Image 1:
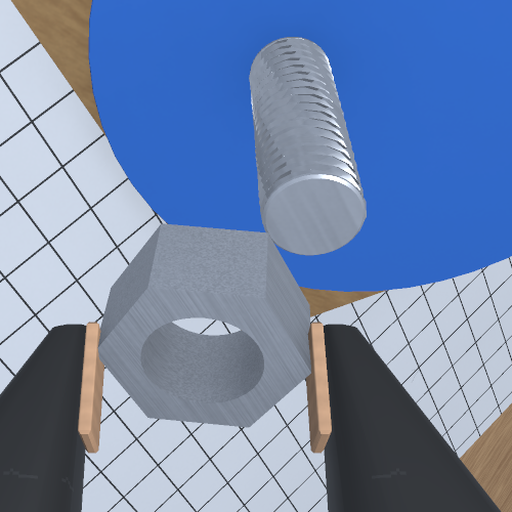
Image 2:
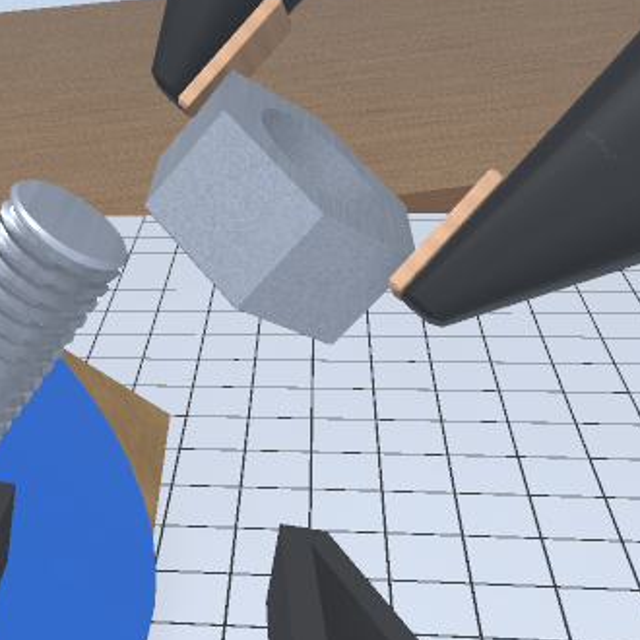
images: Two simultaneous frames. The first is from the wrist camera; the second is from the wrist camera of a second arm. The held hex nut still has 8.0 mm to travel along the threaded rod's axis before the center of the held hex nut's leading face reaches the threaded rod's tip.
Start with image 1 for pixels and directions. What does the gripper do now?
Swing the held hex nut's rear end 5 degrees right, pivoting on its leading end. Shift the held hex nut 16.3 mm right and 6.5 mm toward the camera. Then slide it straight on.
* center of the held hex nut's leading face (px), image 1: (210, 295)
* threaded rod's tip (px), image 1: (314, 218)
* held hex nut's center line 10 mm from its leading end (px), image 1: (204, 343)
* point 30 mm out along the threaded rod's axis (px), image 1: (339, 371)
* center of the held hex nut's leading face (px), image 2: (241, 249)
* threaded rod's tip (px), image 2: (72, 220)
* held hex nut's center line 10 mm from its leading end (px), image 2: (299, 185)
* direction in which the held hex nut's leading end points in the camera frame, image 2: [-0.59, 0.68, 0.43]
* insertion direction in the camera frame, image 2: [-0.54, 0.74, 0.39]
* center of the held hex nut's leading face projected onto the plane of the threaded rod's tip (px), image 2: (201, 302)
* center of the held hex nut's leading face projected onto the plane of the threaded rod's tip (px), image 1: (209, 259)
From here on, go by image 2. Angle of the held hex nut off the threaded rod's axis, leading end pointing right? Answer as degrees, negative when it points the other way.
-4
